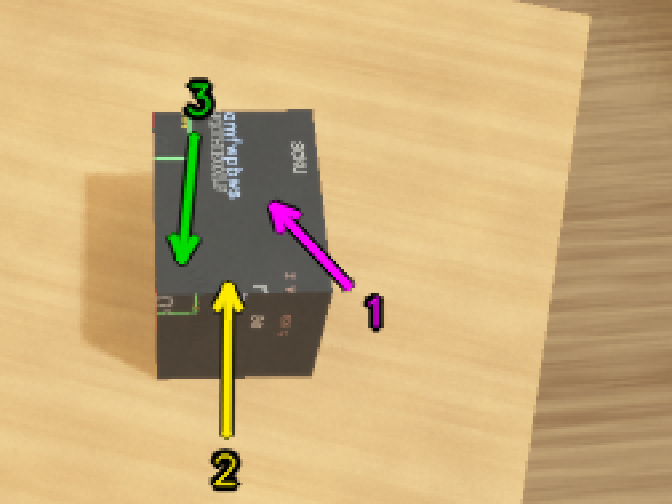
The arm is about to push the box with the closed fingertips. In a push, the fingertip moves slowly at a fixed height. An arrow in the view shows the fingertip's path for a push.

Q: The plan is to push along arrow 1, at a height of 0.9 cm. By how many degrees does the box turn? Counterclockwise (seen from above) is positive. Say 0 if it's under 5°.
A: 23
